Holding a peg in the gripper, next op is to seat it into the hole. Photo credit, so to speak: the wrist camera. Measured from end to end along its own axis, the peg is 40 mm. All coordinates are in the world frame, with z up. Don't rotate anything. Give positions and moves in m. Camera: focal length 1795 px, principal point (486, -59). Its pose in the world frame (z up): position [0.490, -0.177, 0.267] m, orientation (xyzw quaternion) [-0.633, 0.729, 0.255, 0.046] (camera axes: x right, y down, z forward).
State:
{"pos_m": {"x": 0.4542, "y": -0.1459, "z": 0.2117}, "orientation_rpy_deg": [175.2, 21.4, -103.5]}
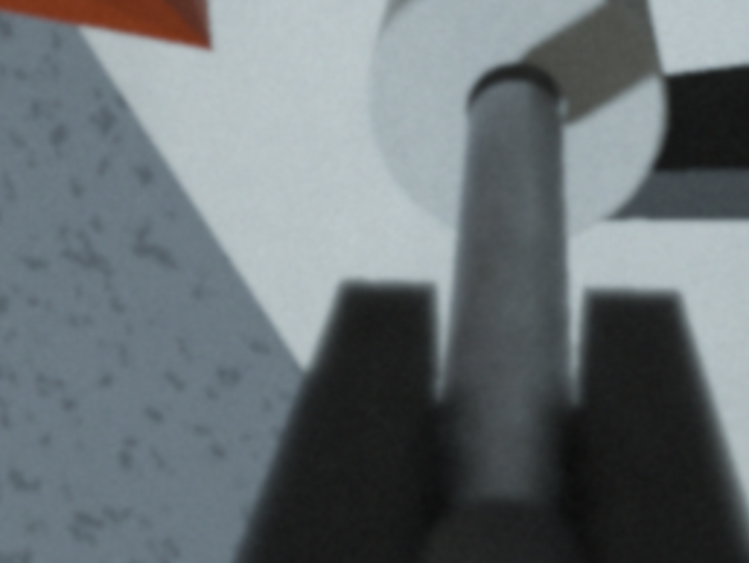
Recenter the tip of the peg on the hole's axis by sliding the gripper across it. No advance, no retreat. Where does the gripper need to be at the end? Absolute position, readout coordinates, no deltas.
{"x": 0.4542, "y": -0.1459, "z": 0.2117}
